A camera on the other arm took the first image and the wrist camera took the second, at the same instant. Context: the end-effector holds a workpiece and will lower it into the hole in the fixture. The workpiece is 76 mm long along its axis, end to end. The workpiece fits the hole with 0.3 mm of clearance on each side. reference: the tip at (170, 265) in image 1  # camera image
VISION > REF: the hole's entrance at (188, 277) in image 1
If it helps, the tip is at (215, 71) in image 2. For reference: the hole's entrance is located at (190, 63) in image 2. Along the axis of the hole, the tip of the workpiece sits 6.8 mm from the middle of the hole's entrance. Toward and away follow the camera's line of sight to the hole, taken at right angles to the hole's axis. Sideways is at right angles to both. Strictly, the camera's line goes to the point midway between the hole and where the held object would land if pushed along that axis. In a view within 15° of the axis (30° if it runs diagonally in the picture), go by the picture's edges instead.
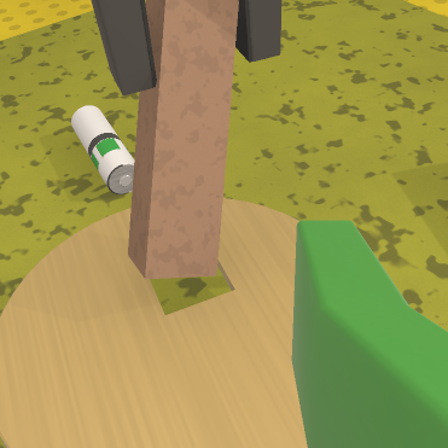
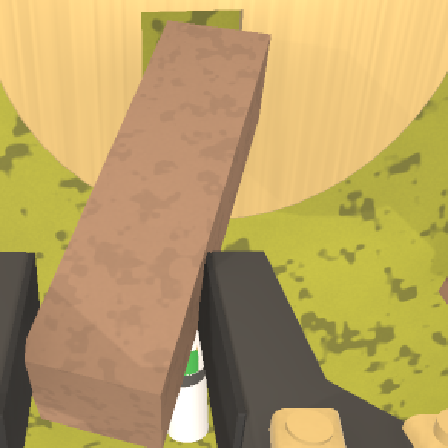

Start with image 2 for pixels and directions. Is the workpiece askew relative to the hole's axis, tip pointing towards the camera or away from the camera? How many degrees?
14 degrees towards
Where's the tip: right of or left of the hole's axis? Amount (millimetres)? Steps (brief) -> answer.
Tip at (215, 71), hole at (190, 63)
Gap along the axis ≈ 6.8 mm
Pushed straight in, it lands at (211, 62)
Its miss has a component of 20.0 px right
Scale that way ≈ 4.95 px/mm
Offset = 20.0 / 4.95 = 4.0 mm
Answer: 4.0 mm right
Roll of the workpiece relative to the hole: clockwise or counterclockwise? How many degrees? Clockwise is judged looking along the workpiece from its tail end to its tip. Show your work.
Across its tip, its midline runs from (167, 64) to (264, 79)
Matched to the hole, that would run from (167, 65) to (264, 78)
So it's rolled about 1° clockwise
Answer: 1 degree clockwise
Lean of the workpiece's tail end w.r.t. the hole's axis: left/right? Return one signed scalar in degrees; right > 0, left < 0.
-25
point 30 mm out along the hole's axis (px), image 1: (175, 194)
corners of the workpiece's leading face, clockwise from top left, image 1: (127, 254), (193, 252), (216, 275), (145, 279)
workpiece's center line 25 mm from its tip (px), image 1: (177, 175)
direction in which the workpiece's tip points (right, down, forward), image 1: [-0.08, 0.99, 0.07]
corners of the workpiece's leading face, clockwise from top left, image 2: (167, 20), (271, 34), (259, 118), (167, 103)
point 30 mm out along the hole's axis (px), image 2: (206, 111)
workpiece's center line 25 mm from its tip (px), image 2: (184, 159)
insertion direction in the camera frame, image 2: [-0.01, -0.58, 0.81]
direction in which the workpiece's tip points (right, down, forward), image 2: [0.30, -0.81, 0.50]
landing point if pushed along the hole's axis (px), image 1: (173, 282)
